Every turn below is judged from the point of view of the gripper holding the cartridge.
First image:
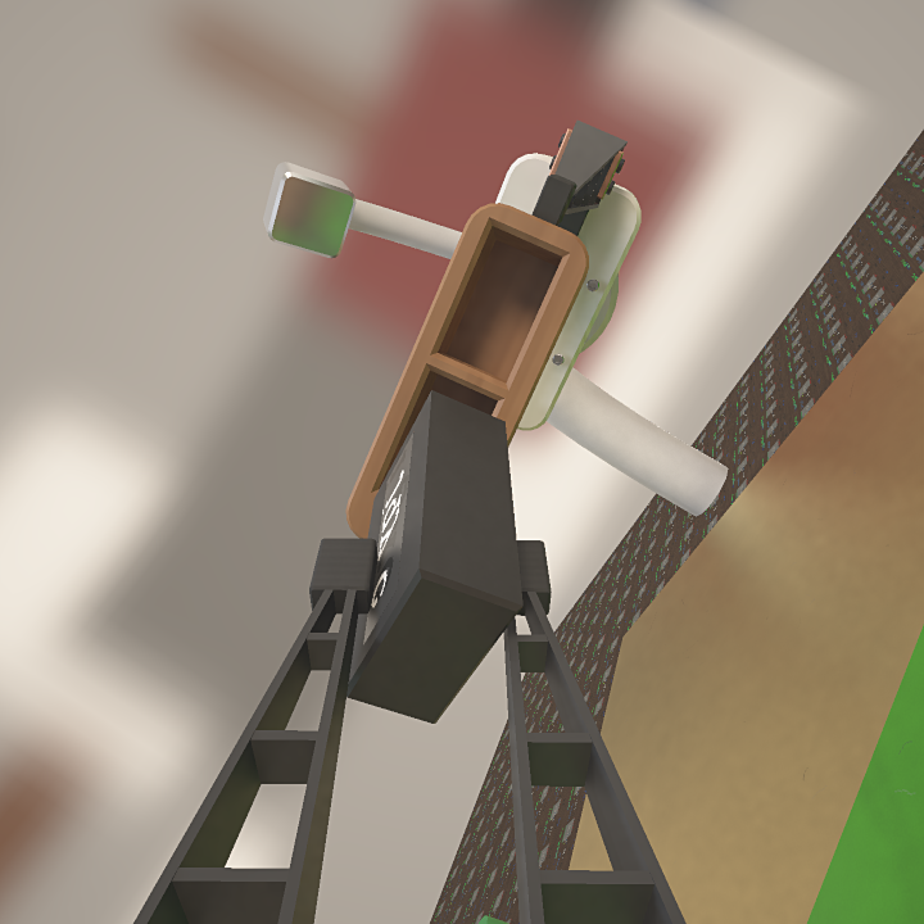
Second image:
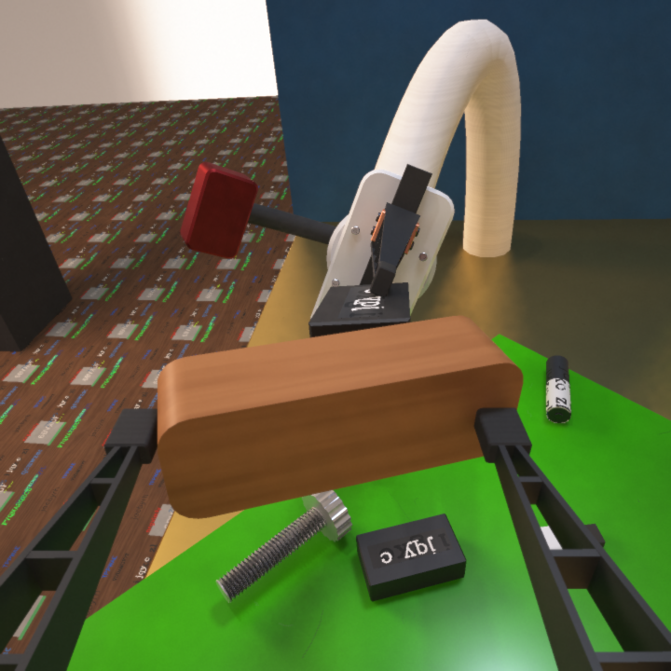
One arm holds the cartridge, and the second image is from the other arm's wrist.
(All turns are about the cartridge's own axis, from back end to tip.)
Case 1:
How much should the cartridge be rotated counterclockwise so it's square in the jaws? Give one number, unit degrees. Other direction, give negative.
+25
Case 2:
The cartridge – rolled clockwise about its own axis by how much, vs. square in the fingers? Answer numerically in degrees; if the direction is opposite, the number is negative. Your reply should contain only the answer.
+25
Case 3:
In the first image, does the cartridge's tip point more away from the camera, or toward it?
away
